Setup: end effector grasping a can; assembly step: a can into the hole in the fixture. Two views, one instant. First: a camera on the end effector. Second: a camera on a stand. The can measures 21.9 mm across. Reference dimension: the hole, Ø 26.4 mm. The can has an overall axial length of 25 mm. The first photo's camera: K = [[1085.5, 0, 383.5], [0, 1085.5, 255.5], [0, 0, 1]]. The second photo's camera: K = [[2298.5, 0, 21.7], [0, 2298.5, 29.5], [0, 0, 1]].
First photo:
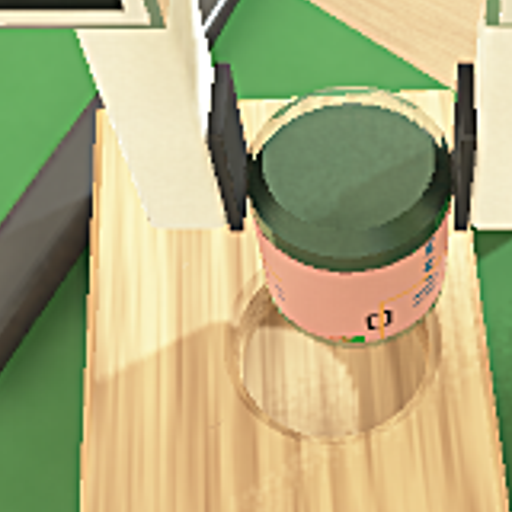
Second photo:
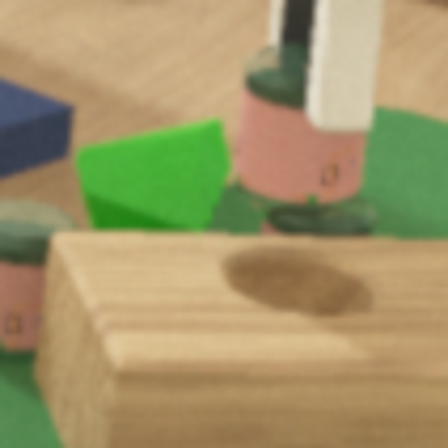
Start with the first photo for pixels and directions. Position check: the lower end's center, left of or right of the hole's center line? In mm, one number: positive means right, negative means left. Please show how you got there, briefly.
Lower end at (356, 275), hole at (332, 339)
Gap along the axis ≈ 14.5 mm
Pushed straight in, it lands at (357, 322)
Its miss has a component of 25.1 px right
Scale that way ≈ 7.39 px/mm
Offset = 25.1 / 7.39 = 3.4 mm
Final answer: 3.4
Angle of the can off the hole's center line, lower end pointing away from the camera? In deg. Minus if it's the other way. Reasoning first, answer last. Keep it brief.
If it were straight, the can would be seen about 26° from end-on
It's seen about 29° from end-on
Its back end leans 29 - 26 = 3° farther from the camera, so its lower end points closer to the camera
Final answer: -3
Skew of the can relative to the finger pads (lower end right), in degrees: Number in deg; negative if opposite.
0
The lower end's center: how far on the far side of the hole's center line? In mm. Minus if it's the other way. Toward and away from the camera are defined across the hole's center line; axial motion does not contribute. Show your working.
The first photo: lower end at (356, 275), hole at (332, 339)
The second photo: lower end at (295, 196), hole at (301, 280)
Let g be the gap along the axis, d the offset away from the first photo's camera, and s the offset to the right in the first photo
s ≈ 3.4 mm
In the first photo it looks 7.7 mm out along the axis: 0.39 g + 0.92 d - 0.03 s = 7.7
In the second photo it looks 14.3 mm out along the axis: 0.92 g - 0.12 d + 0.37 s = 14.3
Solving: g = 14.5 mm, d = 2.3 mm
Final answer: 2.3
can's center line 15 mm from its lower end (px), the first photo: (352, 210)
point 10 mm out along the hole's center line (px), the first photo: (330, 308)
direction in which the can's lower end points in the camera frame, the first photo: [0.01, 0.50, 0.87]
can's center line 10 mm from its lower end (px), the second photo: (300, 143)
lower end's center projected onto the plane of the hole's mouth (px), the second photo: (283, 272)
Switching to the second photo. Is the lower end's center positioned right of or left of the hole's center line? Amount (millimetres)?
3.3 mm left
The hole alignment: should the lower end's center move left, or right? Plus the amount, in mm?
3.3 mm right
